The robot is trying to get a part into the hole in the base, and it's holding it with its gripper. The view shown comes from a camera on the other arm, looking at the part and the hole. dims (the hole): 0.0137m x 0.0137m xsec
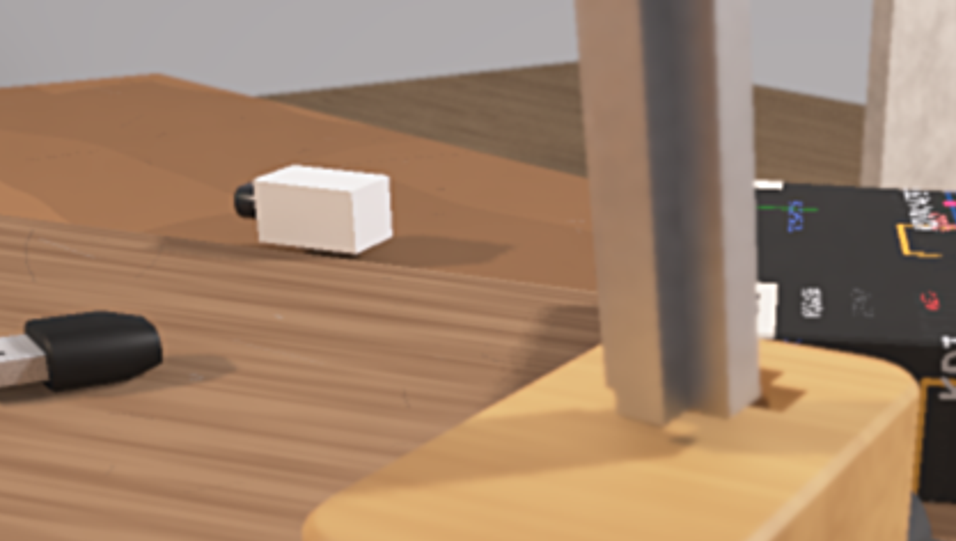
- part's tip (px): [682, 397]
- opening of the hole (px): [723, 388]
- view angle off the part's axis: 65 degrees
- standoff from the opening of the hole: 2.5 mm
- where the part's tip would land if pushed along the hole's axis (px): [681, 426]
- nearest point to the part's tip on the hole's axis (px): [724, 361]

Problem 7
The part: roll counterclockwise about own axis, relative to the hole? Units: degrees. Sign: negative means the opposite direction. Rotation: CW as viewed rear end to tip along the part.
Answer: -8

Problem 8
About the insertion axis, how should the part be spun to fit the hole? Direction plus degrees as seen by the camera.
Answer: CCW 8°

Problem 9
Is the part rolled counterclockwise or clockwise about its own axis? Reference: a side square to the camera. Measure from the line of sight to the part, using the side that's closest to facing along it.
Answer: clockwise

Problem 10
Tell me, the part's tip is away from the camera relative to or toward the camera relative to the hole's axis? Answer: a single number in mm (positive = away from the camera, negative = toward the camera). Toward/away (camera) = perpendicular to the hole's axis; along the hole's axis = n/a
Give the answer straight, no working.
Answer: -9.6

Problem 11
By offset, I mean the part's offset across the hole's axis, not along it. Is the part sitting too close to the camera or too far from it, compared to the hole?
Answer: Too close

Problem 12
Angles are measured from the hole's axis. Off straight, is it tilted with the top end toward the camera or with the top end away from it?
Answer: Top toward

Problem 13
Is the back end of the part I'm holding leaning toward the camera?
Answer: Yes.
